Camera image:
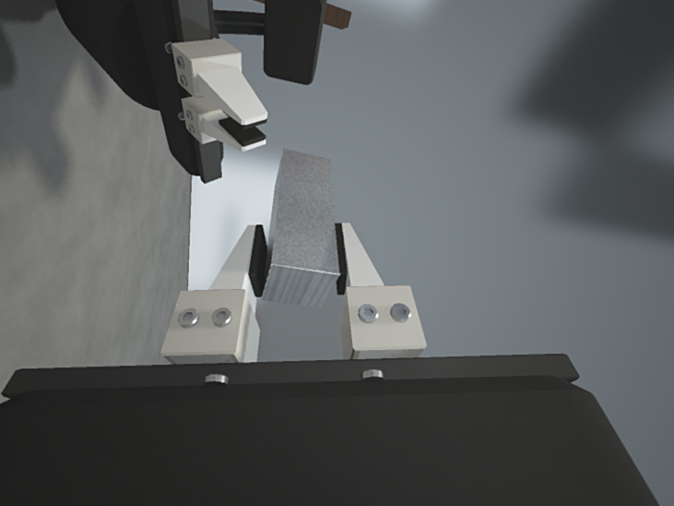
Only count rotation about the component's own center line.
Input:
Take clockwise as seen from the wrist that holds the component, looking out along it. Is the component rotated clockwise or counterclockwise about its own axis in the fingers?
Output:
clockwise
